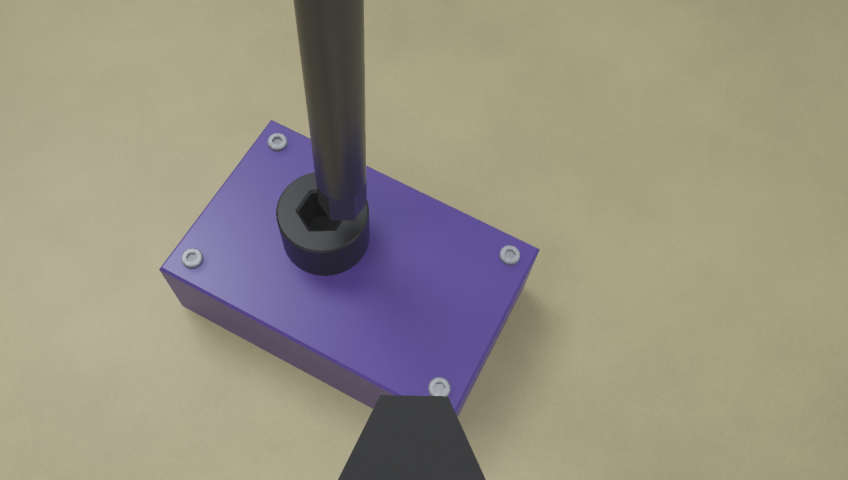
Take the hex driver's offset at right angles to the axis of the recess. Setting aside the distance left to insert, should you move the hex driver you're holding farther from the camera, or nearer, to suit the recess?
Farther
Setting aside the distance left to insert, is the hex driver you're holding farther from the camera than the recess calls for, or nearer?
Nearer
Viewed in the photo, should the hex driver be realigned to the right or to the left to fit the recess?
Left
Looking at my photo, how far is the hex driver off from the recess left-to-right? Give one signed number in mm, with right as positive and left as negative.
+4 mm
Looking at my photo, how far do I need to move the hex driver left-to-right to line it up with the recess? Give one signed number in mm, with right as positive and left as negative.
-4 mm
